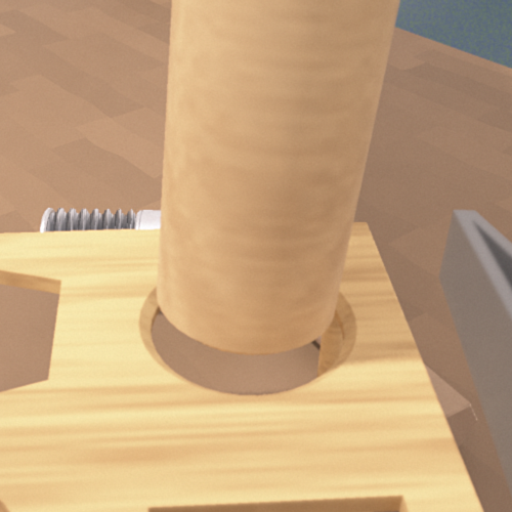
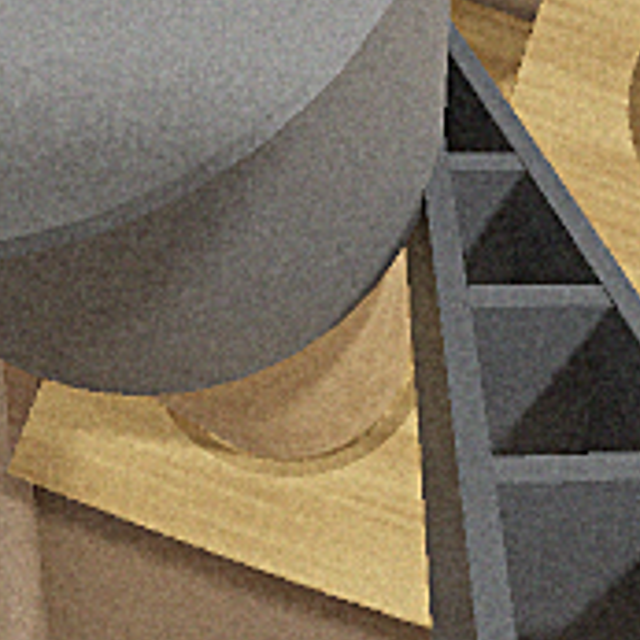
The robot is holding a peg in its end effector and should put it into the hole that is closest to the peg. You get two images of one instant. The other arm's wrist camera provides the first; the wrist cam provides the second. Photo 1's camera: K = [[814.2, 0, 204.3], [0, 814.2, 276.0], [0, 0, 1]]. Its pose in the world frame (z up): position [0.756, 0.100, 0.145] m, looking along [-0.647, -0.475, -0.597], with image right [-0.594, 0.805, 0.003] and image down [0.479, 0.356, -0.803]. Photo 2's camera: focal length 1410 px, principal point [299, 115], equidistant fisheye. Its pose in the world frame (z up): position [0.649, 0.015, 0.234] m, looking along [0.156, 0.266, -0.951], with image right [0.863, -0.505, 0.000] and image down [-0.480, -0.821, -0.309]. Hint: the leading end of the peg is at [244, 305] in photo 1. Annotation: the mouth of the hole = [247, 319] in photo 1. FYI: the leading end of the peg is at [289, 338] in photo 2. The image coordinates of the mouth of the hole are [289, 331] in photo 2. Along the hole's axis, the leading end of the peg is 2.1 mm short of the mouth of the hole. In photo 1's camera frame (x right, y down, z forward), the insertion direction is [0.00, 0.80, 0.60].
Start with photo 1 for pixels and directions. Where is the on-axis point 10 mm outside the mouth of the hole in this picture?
[249, 273]

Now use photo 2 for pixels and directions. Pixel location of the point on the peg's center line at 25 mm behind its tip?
[268, 304]

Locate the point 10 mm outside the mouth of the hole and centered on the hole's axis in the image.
[288, 317]

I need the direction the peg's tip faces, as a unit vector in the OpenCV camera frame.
[0.08, 0.30, 0.95]

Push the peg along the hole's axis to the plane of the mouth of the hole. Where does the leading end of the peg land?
[289, 341]

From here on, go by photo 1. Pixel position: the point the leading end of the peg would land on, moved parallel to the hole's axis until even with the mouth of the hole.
[244, 314]

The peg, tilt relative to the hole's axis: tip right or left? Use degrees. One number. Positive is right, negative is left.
-4

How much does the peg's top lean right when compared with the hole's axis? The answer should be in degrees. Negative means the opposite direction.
4

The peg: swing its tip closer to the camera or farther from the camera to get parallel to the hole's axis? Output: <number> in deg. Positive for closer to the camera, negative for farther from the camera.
-2

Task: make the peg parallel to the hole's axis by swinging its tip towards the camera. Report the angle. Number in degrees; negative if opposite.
-2

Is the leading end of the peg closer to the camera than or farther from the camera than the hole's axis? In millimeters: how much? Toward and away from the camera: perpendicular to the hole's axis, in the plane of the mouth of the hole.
1.2 mm farther

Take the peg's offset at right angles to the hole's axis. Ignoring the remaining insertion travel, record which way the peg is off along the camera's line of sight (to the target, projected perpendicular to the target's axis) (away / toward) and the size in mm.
Away, 1.2 mm
